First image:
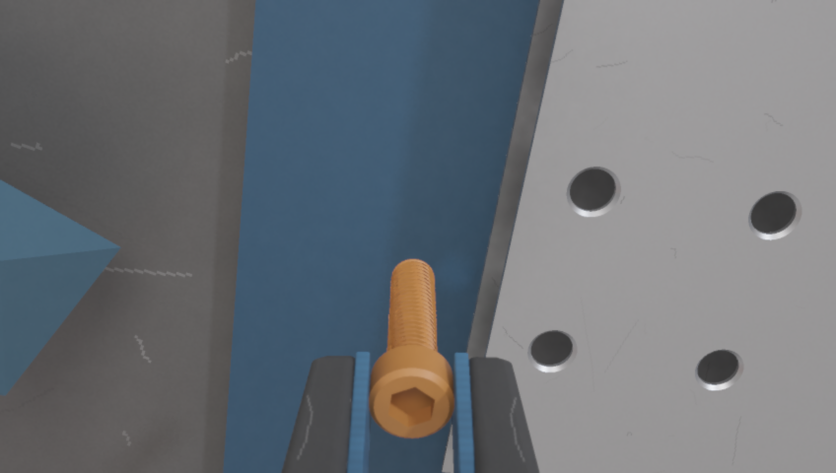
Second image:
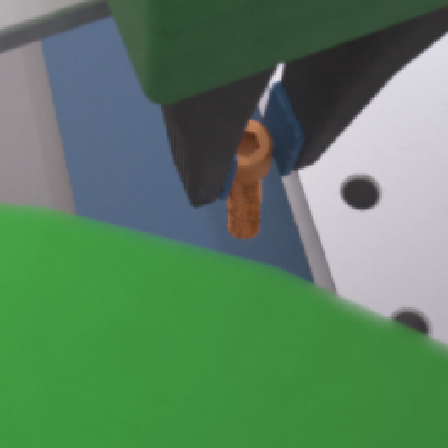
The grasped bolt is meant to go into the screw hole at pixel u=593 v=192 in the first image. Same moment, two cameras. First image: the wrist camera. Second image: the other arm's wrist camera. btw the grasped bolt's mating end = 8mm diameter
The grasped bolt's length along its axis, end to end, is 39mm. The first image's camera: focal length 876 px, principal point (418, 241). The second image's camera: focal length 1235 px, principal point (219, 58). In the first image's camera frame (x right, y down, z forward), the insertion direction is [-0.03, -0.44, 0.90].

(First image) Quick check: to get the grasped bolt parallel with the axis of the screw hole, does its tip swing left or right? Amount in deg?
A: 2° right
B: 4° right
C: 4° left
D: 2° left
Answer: D
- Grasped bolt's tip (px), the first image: (412, 277)
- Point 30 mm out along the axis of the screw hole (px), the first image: (630, 260)
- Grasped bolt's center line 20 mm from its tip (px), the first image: (412, 336)
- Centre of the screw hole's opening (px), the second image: (361, 192)
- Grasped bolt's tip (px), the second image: (243, 225)
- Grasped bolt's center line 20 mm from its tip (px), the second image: (243, 185)
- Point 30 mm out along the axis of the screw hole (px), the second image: (374, 132)
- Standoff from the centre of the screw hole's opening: 22.0 mm
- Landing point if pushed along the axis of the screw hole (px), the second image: (241, 265)
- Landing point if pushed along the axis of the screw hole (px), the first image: (410, 226)
